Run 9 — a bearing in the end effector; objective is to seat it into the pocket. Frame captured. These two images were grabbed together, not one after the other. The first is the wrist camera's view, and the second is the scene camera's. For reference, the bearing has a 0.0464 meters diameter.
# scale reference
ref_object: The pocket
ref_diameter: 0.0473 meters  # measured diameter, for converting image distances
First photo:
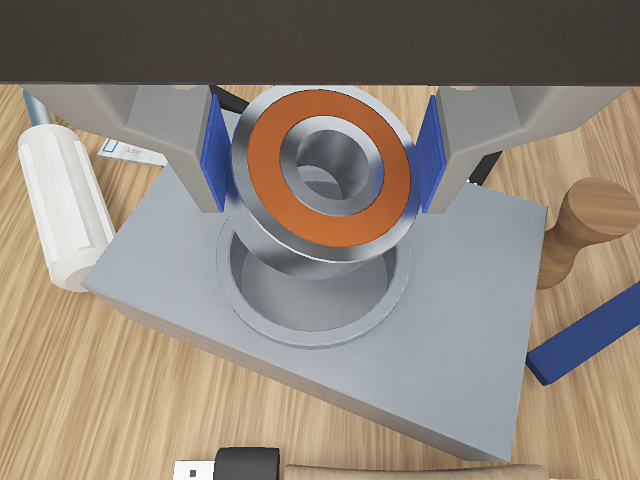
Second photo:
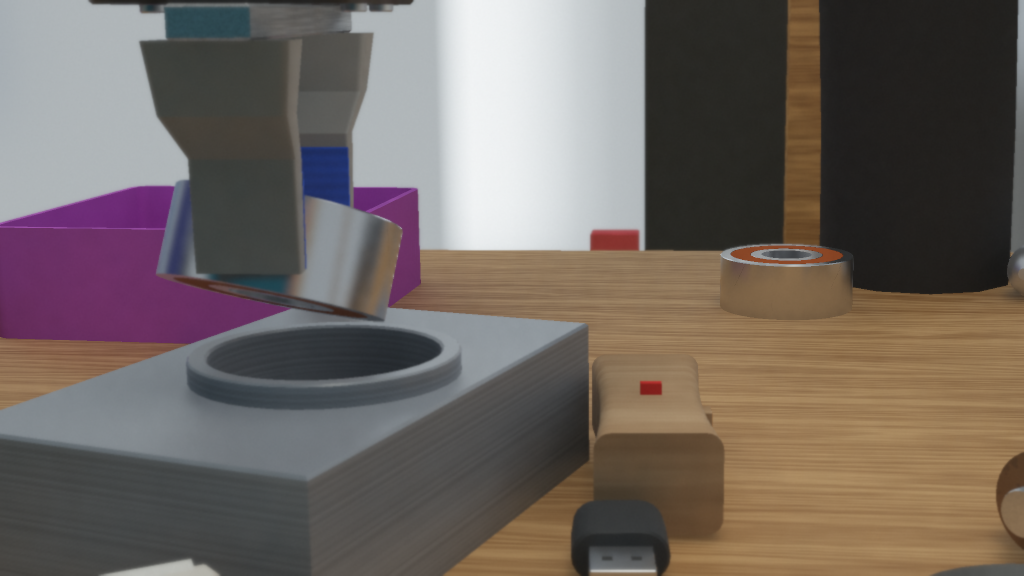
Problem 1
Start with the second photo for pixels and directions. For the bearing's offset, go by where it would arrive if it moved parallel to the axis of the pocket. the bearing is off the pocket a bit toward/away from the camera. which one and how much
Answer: away, 1.8 mm

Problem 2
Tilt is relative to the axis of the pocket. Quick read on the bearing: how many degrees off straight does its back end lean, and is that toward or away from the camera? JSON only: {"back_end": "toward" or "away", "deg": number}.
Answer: {"back_end": "away", "deg": 15}

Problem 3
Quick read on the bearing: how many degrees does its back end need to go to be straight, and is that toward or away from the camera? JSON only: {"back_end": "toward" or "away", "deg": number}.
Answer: {"back_end": "toward", "deg": 15}

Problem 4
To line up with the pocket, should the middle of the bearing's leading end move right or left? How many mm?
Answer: right, 10.2 mm
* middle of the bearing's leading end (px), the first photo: (311, 195)
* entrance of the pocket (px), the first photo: (313, 247)
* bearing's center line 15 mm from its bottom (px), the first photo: (328, 171)
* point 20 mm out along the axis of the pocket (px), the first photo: (311, 209)
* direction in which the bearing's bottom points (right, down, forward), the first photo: [-0.29, 0.28, 0.92]
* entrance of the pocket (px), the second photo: (325, 350)
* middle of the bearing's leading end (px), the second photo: (271, 298)
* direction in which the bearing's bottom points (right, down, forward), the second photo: [-0.19, 0.98, -0.10]
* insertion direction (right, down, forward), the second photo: [0.02, 0.98, 0.19]
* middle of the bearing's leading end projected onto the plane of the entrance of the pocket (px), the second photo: (274, 350)
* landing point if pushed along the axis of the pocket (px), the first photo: (312, 216)
